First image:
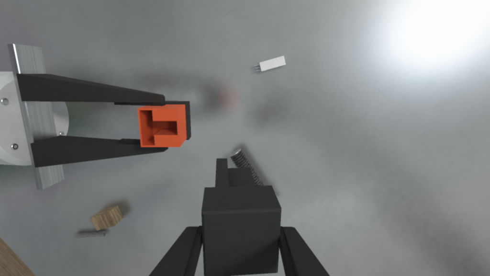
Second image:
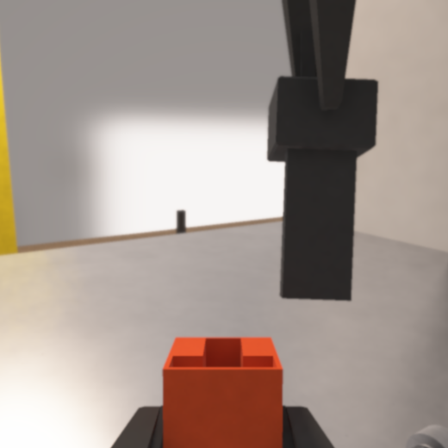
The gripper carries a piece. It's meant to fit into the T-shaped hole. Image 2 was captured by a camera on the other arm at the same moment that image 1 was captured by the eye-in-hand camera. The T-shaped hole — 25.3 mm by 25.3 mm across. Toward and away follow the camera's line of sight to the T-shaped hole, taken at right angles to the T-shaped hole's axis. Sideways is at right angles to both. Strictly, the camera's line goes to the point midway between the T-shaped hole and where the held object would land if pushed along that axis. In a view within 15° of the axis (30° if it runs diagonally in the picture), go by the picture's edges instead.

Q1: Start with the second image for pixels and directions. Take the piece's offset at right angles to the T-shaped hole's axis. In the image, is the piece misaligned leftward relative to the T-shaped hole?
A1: No
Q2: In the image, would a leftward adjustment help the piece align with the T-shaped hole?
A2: Yes
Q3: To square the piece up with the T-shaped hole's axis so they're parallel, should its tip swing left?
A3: no
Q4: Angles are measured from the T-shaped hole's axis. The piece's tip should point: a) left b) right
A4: b
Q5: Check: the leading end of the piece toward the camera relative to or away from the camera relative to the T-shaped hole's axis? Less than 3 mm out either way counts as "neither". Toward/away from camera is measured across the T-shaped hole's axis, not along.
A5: away
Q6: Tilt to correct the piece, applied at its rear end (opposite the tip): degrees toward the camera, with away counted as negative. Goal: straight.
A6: 3.4°
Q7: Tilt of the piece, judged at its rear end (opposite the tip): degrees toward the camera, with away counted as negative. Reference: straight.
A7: -3.4°
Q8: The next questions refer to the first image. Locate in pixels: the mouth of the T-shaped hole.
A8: (159, 128)
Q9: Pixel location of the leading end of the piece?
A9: (233, 173)
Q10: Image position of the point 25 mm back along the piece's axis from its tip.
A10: (235, 190)
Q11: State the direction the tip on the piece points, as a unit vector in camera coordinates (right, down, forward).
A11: [-0.09, -0.27, 0.96]
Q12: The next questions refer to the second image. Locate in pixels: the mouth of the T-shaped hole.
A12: (223, 351)
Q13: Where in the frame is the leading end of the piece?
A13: (310, 295)
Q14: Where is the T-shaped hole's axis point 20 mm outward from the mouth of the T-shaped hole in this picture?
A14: (223, 275)
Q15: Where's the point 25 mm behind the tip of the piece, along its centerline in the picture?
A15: (312, 229)
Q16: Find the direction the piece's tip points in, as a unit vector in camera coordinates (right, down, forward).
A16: [-0.04, 1.00, 0.01]
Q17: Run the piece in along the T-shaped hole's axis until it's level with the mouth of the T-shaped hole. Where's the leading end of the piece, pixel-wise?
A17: (310, 309)
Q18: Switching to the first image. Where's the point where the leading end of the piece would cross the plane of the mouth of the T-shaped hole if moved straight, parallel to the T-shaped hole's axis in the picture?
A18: (233, 171)
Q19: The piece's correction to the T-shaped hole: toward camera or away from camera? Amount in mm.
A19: Toward camera, 4 mm.
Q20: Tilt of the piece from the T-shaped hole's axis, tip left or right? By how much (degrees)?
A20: 3.7 degrees left
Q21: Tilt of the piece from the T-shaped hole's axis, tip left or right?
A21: left
